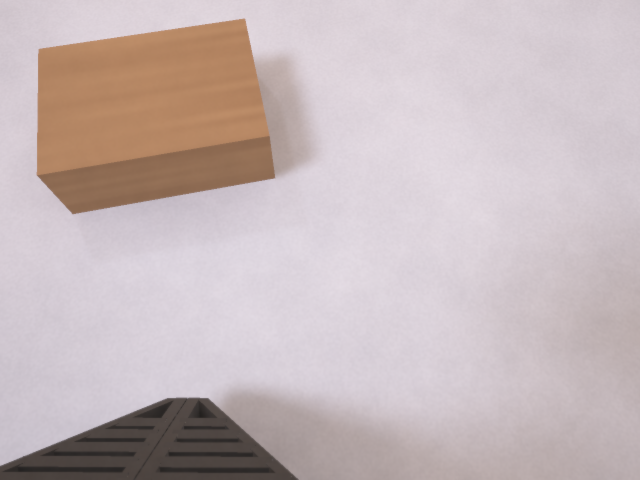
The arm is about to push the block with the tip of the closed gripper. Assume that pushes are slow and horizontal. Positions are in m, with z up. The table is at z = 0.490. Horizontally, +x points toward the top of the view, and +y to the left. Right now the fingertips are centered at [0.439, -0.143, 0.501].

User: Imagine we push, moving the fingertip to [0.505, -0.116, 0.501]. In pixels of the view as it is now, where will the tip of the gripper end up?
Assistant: [103, 117]

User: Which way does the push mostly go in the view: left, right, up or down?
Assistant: up

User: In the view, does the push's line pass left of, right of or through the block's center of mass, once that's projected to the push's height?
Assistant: Left of it

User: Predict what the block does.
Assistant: It slides, and turns clockwise by about 35° (seen from above).

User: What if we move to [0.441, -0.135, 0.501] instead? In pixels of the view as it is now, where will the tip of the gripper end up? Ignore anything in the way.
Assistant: [146, 405]

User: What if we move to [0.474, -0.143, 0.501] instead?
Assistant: [206, 239]
